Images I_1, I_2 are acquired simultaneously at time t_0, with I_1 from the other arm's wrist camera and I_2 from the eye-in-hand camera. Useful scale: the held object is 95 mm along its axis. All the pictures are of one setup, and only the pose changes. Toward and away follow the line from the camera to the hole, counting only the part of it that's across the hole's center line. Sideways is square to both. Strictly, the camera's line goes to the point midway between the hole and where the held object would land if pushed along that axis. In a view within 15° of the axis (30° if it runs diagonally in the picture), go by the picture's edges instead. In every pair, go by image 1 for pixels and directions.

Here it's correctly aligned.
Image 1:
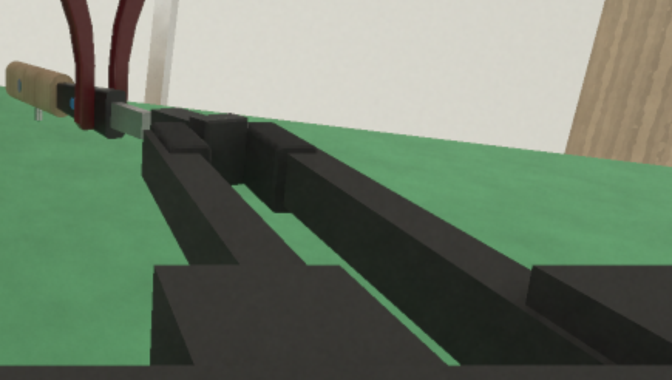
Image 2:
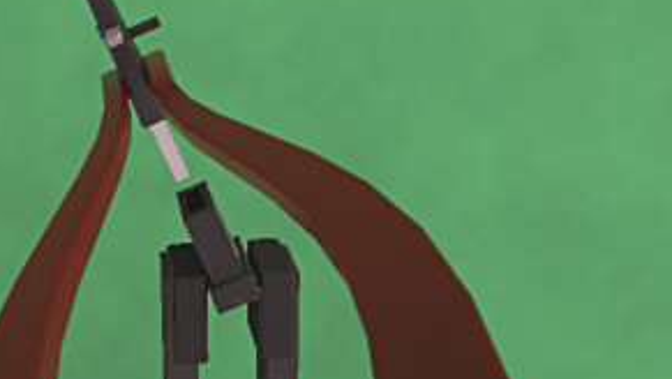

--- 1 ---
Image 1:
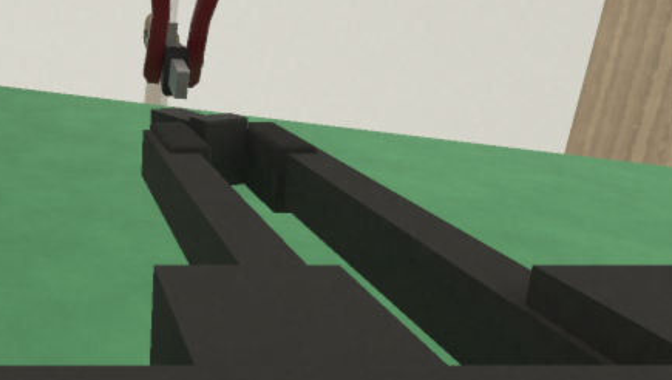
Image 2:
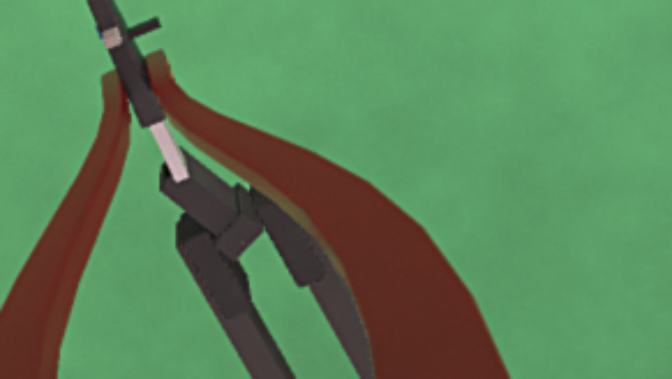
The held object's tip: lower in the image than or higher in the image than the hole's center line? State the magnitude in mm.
higher, 11.8 mm
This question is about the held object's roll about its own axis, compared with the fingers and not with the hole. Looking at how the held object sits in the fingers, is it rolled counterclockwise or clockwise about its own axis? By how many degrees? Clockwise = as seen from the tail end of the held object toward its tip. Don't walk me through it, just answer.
clockwise, 3 degrees

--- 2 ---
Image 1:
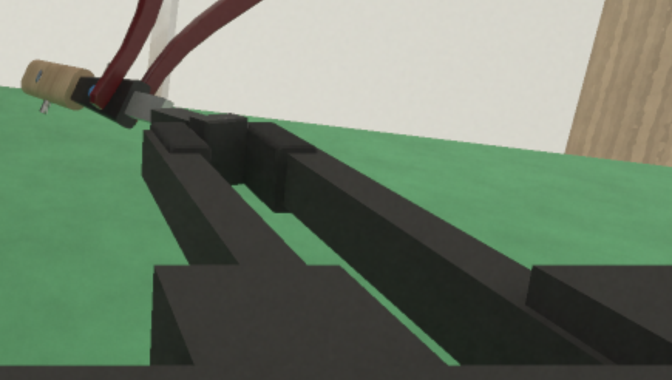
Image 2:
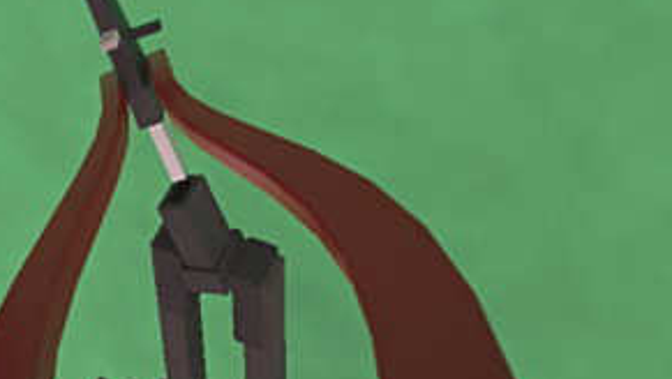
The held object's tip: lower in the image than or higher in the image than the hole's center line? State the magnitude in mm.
higher, 4.4 mm
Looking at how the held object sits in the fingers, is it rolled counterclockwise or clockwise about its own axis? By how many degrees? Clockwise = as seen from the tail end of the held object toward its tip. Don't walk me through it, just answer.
clockwise, 9 degrees

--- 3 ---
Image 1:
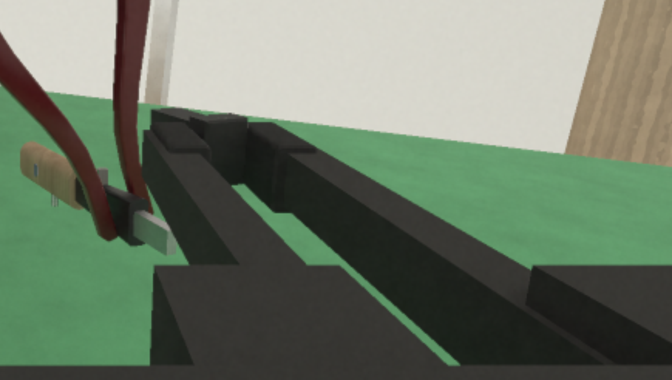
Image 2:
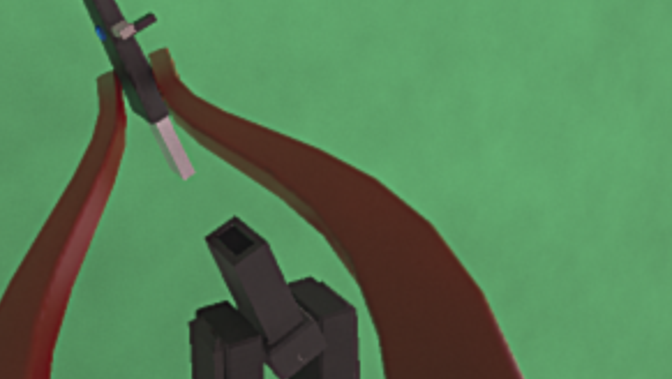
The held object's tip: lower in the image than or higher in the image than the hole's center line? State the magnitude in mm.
lower, 23.4 mm
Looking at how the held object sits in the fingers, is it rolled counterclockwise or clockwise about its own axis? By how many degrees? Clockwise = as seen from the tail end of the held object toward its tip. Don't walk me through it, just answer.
counterclockwise, 20 degrees

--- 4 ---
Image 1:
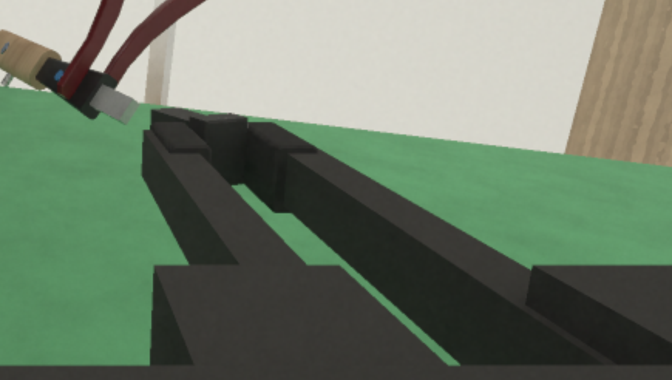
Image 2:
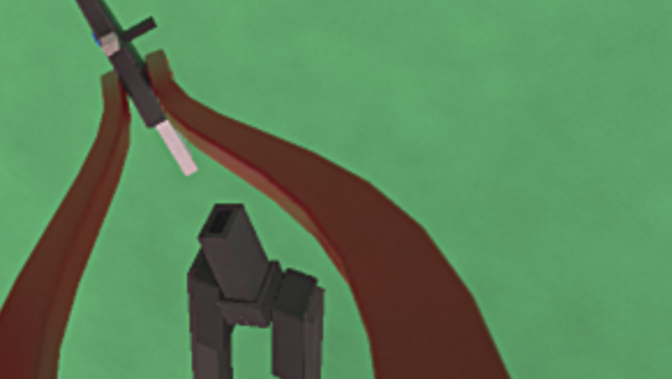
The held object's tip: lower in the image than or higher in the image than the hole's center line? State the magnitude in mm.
higher, 1.9 mm
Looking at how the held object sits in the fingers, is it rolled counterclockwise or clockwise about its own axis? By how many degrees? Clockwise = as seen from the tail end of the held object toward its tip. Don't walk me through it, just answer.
0 degrees
